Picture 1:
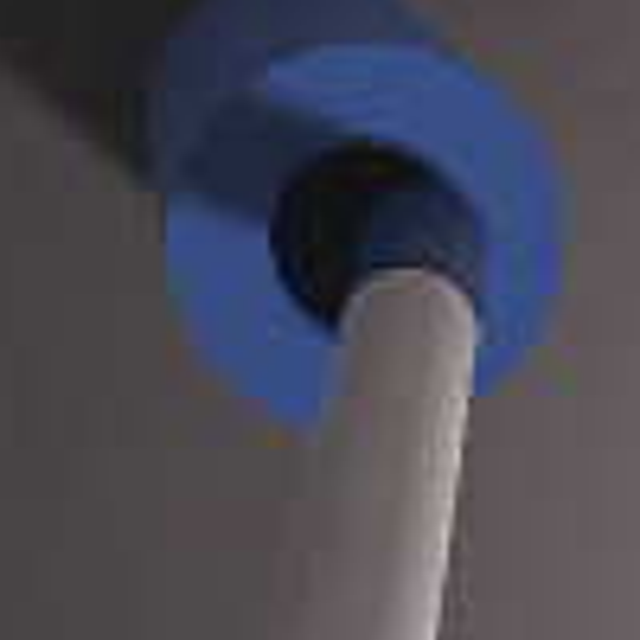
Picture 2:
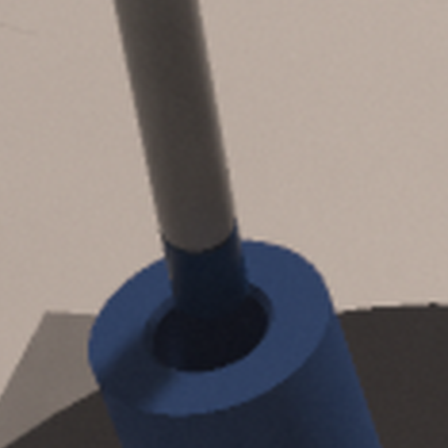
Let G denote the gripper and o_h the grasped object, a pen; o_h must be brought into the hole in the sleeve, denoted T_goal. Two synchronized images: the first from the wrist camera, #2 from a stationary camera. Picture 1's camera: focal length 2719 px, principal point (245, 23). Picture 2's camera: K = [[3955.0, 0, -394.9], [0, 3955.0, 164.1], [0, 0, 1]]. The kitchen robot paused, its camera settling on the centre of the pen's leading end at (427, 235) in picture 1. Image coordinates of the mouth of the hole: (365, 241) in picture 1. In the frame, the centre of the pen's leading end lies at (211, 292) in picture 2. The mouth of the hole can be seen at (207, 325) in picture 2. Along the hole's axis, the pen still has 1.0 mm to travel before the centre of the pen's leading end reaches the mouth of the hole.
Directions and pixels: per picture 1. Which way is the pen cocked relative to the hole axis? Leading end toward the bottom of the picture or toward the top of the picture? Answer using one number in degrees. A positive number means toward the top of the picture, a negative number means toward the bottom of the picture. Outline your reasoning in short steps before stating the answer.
Leading end at (427, 235)
30 mm back along its center line: (385, 454)
If it were straight, that would be at (497, 344)
The difference has a component of 114.8 px toward the bottom of the picture
At about 17.92 px/mm, that's 114.8 / 17.92 = 6.4 mm
Its tail end leans asin(6.4 / 30) = 12° that way, so its leading end points toward the top of the picture
So: +12

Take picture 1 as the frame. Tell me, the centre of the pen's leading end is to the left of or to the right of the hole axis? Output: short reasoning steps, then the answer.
Leading end at (427, 235), hole at (365, 241)
Gap along the axis ≈ 1.0 mm
Pushed straight in, it lands at (425, 232)
Its miss has a component of 59.9 px to the right
Scale that way ≈ 15.2 px/mm
Offset = 59.9 / 15.2 = 3.9 mm
So: right
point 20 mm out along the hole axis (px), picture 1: (401, 309)
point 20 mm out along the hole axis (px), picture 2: (157, 187)
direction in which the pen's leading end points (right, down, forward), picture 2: [0.22, 0.57, 0.79]
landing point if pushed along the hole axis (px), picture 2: (213, 299)

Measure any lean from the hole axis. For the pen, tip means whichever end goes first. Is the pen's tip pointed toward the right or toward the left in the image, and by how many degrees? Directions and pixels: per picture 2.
Toward the left, 5°
